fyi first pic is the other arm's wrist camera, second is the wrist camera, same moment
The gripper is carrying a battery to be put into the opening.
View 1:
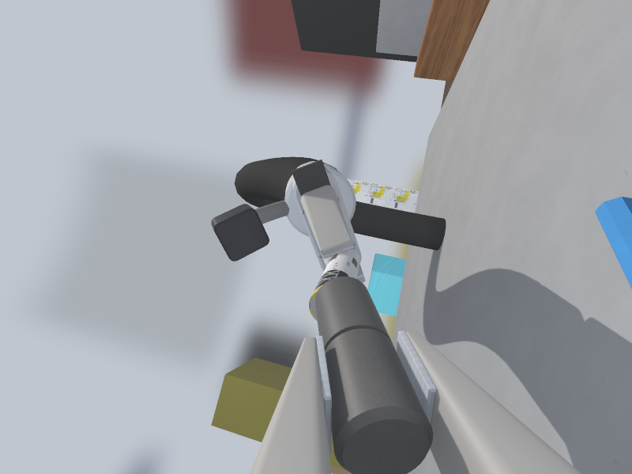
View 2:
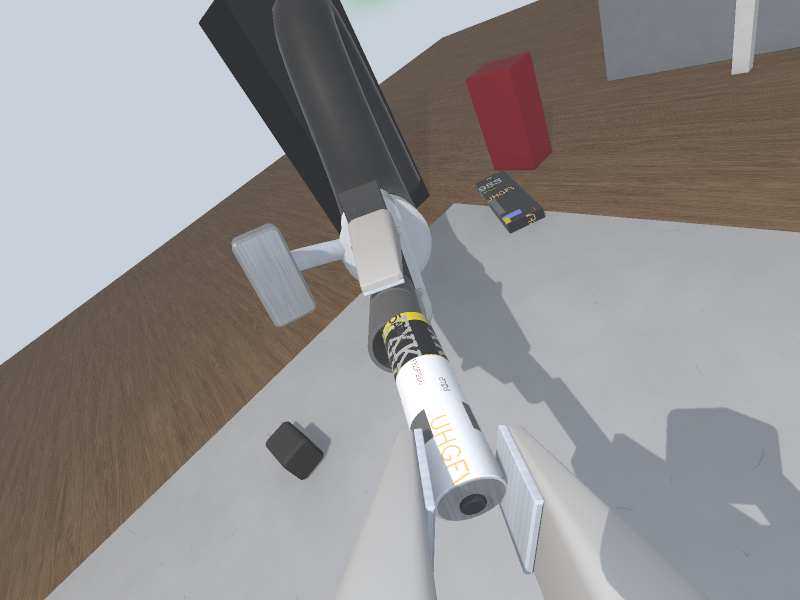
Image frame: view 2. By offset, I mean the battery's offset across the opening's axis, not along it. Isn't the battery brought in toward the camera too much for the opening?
Yes
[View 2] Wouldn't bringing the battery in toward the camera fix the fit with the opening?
No
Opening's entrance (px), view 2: [399, 346]
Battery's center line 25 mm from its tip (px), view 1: [338, 279]
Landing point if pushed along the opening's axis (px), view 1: [329, 311]
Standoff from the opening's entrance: 2 mm
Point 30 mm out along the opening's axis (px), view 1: [331, 263]
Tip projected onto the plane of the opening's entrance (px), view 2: [406, 328]
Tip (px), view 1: [328, 307]
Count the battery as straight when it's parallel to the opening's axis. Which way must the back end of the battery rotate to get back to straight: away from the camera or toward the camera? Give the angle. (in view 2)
Toward the camera, 16°
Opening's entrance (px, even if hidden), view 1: [342, 301]
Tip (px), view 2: [406, 331]
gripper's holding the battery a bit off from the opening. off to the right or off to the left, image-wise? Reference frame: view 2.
to the right
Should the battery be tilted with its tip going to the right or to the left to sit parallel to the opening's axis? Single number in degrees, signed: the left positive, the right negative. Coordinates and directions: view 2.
-7
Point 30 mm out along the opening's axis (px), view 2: [406, 406]
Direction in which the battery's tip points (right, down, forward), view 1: [-0.22, 0.26, -0.94]
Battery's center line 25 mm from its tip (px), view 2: [431, 396]
